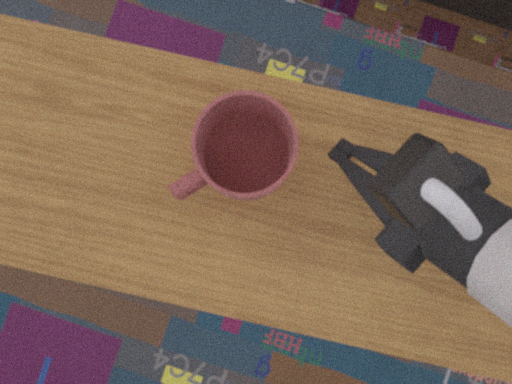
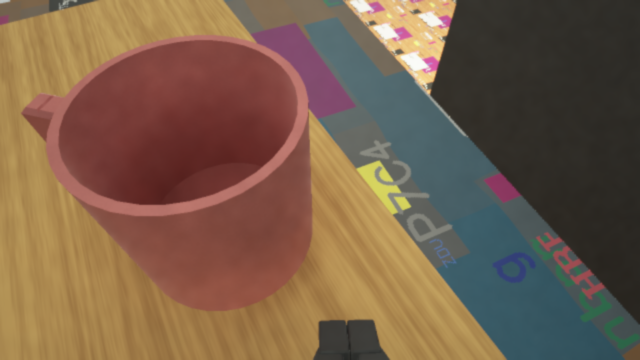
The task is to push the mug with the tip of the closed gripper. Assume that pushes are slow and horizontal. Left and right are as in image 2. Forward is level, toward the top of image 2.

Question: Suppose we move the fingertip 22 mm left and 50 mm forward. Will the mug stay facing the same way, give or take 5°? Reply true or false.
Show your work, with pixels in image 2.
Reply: The push goes from [346, 328] to [293, 213].
In image 2, it goes mostly up.
The center of mass is at [202, 186]. Projected to the push's height, it's at [208, 199].
The push's line passes right of the center of mass.
Pushing up, right of the center of mass, turns it counterclockwise.
Answer: false

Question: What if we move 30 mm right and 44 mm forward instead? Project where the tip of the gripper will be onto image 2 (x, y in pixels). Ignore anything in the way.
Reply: [410, 223]

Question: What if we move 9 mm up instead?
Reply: [347, 321]

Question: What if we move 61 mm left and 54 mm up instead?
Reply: [120, 269]

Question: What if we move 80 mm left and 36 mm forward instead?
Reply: [155, 240]
